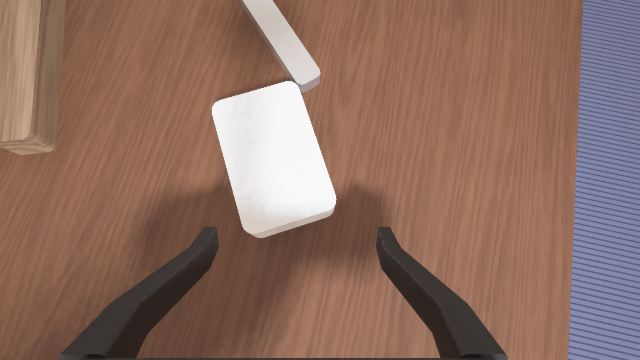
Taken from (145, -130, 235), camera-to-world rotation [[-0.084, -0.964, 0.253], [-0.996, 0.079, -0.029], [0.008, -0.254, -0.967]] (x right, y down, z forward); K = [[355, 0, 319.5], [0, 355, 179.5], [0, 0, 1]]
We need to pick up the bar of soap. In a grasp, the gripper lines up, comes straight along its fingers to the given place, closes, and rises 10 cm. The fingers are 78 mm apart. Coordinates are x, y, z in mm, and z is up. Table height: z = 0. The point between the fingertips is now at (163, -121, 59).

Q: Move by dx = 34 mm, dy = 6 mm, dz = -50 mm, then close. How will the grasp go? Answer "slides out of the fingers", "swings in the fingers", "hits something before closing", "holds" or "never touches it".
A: holds

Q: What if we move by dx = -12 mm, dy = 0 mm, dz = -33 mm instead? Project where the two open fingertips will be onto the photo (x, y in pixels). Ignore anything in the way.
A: (233, 264) and (370, 264)

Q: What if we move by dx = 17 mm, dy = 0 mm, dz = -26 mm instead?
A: (229, 211) and (365, 212)
